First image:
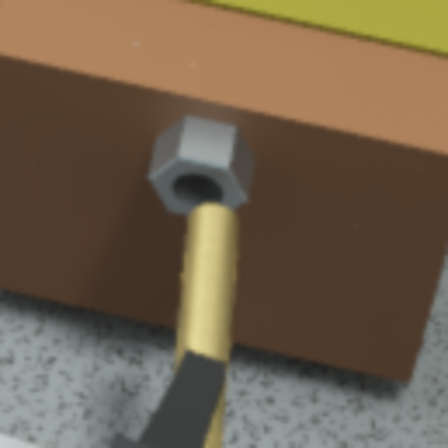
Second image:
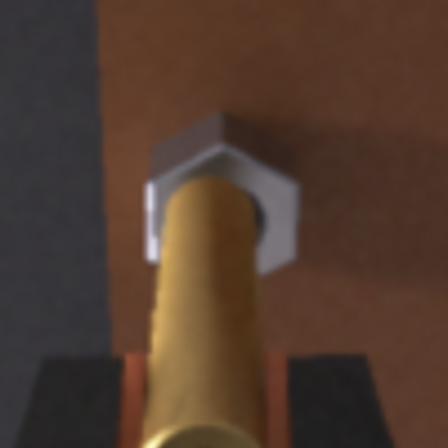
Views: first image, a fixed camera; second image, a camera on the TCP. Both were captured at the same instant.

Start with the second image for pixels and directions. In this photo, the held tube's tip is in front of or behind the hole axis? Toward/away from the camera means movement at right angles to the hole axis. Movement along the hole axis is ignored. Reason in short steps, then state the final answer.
The second image: leading end at (210, 219), hole at (223, 223)
The first image: leading end at (214, 221), hole at (197, 190)
Let g be the gap along the axis, d the offset away from the second image's camera, and s the offset to the right in the second image
s ≈ -1.2 mm
In the second image it looks -0.5 mm out along the axis: 0.44 g + 0.9 d + 0.01 s = -0.5
In the first image it looks 4.5 mm out along the axis: 0.78 g + 0.62 s = 4.5
Solving: g = 6.7 mm, d = -3.8 mm
Final answer: In front

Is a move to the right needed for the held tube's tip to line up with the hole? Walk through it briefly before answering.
Leading end at (210, 219), hole at (223, 223)
Gap along the axis ≈ 6.7 mm
Pushed straight in, it lands at (211, 190)
Its miss has a component of 12.0 px to the left
Scale that way ≈ 9.68 px/mm
Offset = 12.0 / 9.68 = 1.2 mm
Final answer: Yes

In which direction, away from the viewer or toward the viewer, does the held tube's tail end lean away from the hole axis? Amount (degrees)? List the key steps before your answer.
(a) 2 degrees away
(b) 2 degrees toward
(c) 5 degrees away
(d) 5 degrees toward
Leading end at (210, 219)
30 mm back along its center line: (207, 352)
If it were straight, that would be at (209, 380)
The difference has a component of 27.4 px toward the viewer
At about 10.58 px/mm, that's 27.4 / 10.58 = 2.6 mm
Its tail end leans asin(2.6 / 30) = 5° that way, so its leading end points away from the viewer
Final answer: d
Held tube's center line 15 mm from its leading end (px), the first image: (207, 291)
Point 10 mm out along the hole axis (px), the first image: (188, 235)
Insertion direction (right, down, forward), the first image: [0.24, -0.65, 0.72]
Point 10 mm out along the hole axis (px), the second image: (223, 268)
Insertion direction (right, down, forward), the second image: [-0.03, -0.47, 0.88]
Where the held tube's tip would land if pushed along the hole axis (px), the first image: (219, 191)

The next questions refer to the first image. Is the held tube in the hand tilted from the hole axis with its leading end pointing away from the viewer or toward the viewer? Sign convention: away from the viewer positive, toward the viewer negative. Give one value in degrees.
0

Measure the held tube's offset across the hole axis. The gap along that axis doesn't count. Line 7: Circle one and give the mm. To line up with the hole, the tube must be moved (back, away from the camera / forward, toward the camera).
Back, away from the camera, 1.2 mm

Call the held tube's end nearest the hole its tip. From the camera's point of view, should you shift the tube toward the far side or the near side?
The far side

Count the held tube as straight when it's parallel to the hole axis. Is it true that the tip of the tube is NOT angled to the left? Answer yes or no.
no
